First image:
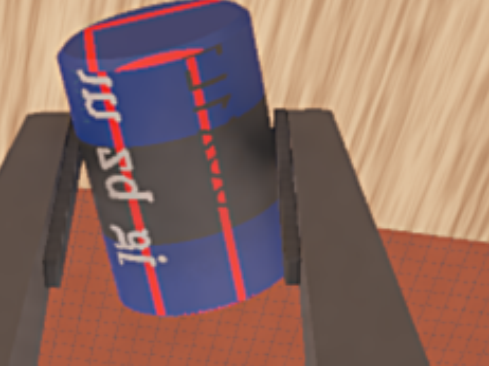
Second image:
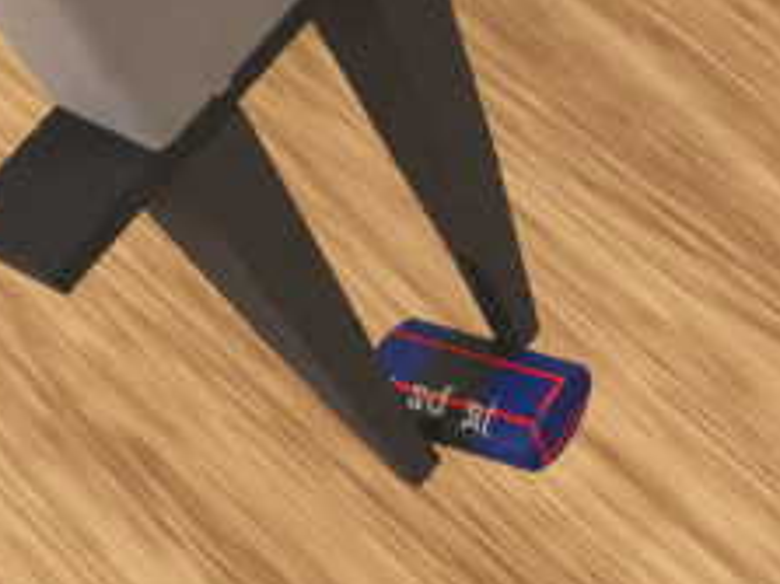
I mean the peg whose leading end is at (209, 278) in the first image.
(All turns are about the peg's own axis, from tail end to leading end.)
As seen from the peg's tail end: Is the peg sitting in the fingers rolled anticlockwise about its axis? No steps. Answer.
Yes

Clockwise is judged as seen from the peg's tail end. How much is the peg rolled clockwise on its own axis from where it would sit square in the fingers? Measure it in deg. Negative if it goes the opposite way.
-9

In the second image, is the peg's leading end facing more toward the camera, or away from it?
Toward
